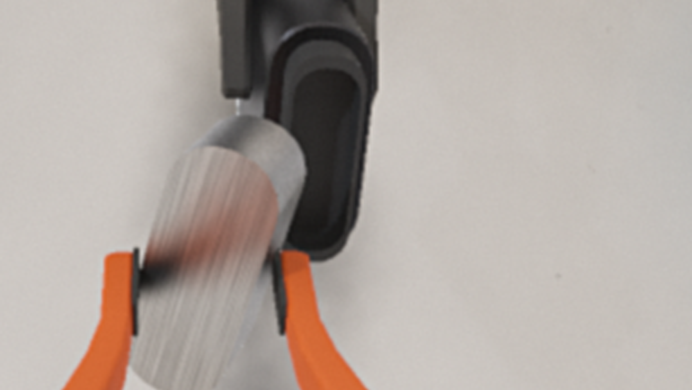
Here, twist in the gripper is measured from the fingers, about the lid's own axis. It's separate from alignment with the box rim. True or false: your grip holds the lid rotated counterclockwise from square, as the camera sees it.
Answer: False
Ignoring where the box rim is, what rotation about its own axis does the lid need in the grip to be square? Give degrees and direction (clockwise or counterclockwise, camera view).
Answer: 15° counterclockwise
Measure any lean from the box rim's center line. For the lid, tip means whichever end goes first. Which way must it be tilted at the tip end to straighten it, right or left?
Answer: left
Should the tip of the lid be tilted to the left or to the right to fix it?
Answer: The tip should be tilted to the left.
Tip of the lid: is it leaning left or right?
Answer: Right.
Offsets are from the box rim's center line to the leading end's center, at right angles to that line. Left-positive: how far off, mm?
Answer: 19 mm
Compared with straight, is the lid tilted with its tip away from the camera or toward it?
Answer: It's tilted with its tip away from the camera.
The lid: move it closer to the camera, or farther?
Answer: Closer
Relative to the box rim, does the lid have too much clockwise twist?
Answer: Yes.
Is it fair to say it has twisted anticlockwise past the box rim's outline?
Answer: No
